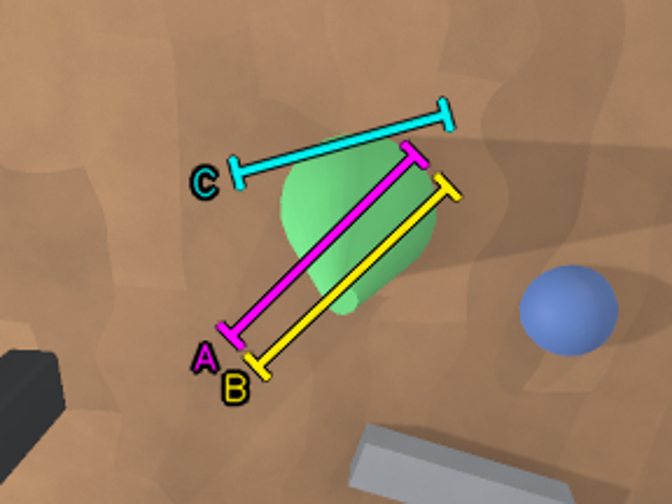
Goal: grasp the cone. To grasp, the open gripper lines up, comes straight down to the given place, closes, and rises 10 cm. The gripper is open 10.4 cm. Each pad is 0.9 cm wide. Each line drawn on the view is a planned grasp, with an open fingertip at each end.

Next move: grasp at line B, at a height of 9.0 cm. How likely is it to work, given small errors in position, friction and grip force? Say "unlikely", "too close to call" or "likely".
likely
